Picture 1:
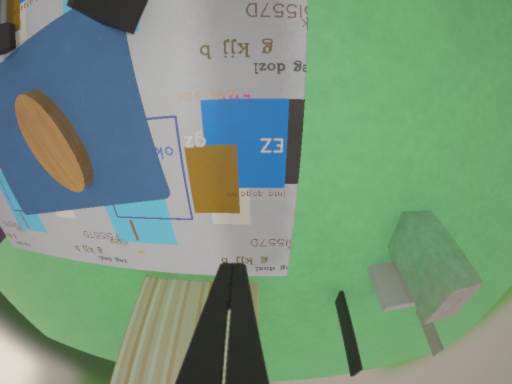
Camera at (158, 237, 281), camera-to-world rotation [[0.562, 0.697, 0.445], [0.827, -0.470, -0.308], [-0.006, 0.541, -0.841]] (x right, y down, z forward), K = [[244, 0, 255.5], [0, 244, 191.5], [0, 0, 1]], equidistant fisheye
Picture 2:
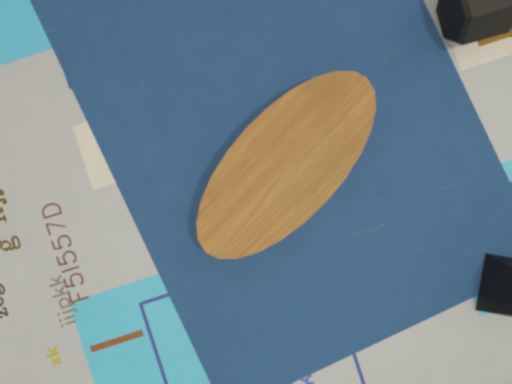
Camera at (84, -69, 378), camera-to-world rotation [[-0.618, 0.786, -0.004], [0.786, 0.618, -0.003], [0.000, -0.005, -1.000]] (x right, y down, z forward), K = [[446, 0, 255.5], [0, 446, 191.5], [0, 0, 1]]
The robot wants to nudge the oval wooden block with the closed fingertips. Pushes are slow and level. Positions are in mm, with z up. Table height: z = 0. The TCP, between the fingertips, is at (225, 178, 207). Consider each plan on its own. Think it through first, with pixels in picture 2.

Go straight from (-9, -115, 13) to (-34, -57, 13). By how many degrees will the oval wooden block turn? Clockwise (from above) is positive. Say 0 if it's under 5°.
Center of mass: (285, 165)
Path: (282, 69) to (356, 89)
Looking along the push, its line passes 76 mm left of the center of mass.
Pushing on the left turns it clockwise.
Answer: 14

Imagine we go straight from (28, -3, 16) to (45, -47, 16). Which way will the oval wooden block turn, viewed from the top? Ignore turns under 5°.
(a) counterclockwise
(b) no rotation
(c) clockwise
Center of mass: (285, 165)
Path: (362, 189) to (306, 172)
The line of the push goes through the center of mass.
That leaves almost no lever to turn it.
Answer: b

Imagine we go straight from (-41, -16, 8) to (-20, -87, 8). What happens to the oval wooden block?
Center of mass: (285, 165)
Path: (398, 114) to (316, 82)
Looking along the push, its line passes 75 mm right of the center of mass.
Pushing on the right turns it counterclockwise.
Answer: It slides, and turns counterclockwise by about 25° (seen from above).

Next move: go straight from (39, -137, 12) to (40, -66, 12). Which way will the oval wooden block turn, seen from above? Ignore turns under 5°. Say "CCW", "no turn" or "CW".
Center of mass: (285, 165)
Path: (224, 98) to (291, 153)
Looking along the push, its line passes 11 mm left of the center of mass.
Pushing on the left turns it clockwise.
Answer: CW

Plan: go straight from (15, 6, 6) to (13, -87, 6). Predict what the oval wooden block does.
Center of mass: (285, 165)
Path: (378, 184) to (291, 113)
Looking along the push, its line passes 38 mm right of the center of mass.
Pushing on the right turns it counterclockwise.
Answer: It slides, and turns counterclockwise by about 40° (seen from above).

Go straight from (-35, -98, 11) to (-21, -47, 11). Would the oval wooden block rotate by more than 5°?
Center of mass: (285, 165)
Path: (317, 58) to (355, 109)
Looking along the push, its line passes 74 mm left of the center of mass.
Pushing on the left turns it clockwise.
Answer: Yes

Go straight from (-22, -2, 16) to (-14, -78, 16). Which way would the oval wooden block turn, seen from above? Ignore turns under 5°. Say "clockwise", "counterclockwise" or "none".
Center of mass: (285, 165)
Path: (401, 141) to (321, 91)
Looking along the push, its line passes 67 mm right of the center of mass.
Pushing on the right turns it counterclockwise.
Answer: counterclockwise
